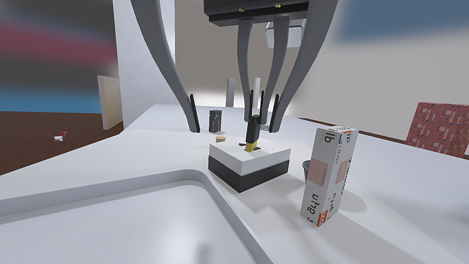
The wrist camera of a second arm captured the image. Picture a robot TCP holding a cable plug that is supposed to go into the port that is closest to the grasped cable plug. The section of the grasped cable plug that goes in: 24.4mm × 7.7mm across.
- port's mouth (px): [252, 149]
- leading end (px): [251, 148]
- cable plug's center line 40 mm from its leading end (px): [255, 117]
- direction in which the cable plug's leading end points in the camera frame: [-0.10, 0.95, 0.30]
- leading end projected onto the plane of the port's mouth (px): [250, 149]
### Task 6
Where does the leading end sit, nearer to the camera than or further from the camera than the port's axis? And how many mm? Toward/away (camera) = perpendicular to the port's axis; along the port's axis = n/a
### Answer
Hard to tell from this view: somewhere between 10.0 mm nearer and 7.0 mm further. A closer look or another angle would help.
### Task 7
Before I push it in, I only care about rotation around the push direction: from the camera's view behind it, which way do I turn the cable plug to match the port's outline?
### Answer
Clockwise
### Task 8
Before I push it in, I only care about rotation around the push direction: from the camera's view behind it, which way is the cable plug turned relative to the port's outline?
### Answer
Counterclockwise
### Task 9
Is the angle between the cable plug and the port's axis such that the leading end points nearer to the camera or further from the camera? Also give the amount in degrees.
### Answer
further, 4°
